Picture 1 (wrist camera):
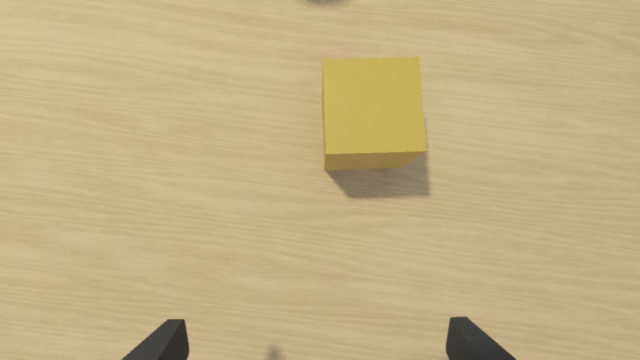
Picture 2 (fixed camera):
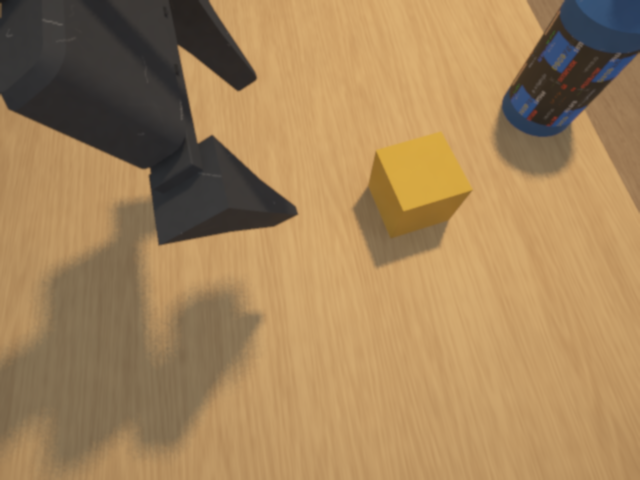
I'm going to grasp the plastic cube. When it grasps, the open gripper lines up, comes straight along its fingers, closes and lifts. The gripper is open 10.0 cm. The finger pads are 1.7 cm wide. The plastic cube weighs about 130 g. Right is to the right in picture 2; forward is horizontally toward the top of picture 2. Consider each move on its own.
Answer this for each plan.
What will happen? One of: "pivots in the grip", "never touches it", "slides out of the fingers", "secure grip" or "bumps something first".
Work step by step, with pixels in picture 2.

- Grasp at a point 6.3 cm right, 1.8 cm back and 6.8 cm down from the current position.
Open fingertips: (338, 163) and (378, 273)
Their height above the table: 1.6 cm
Way in: clear.
Between the pads: nothing. They close 1.5 cm to the side of it.
Answer: never touches it

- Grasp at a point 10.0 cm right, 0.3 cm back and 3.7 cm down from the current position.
Open fingertips: (387, 123) and (438, 239)
Their height above the table: 4.7 cm
Way in: clear.
The fingers overlap it by 1.0 cm from their tips.
Width at the pads: 5.2 cm
Once gripped, the pads press on it head-on.
Weight: about 130 g
Center of mass: (414, 187)
The pads can hold that.
Answer: secure grip

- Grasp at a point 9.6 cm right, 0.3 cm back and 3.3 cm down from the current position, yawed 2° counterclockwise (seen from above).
Open fingertips: (379, 120) and (434, 236)
Their height above the table: 5.1 cm
Way in: clear.
The fingers overlap it by 0.6 cm from their tips.
Width at the pads: 5.1 cm
Once gripped, the pads press on it head-on.
Weight: about 130 g
Center of mass: (414, 187)
The pads can hold that.
Answer: secure grip

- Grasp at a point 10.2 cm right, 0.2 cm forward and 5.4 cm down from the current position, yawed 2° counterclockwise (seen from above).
Open fingertips: (384, 132) and (435, 240)
Their height above the table: 3.0 cm
Way in: clear.
The fingers overlap it by 2.9 cm from their tips.
Width at the pads: 5.2 cm
Once gripped, the pads press on it head-on.
Weight: about 130 g
Center of mass: (414, 187)
The pads can hold that.
Answer: secure grip

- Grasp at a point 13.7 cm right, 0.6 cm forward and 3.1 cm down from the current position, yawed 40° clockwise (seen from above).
Open fingertips: (443, 221) and (481, 111)
Their height above the table: 5.2 cm
Way in: clear.
The fingers overlap it by 0.4 cm from their tips.
They meet a corner or a slope.
That's too steep for friction to hold.
Answer: slides out of the fingers

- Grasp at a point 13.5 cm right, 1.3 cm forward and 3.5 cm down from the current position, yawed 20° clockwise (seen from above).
Open fingertips: (462, 219) and (452, 102)
Their height above the table: 4.9 cm
Way in: clear.
The fingers overlap it by 0.8 cm from their tips.
They meet a corner or a slope.
That's too steep for friction to hold.
Answer: slides out of the fingers
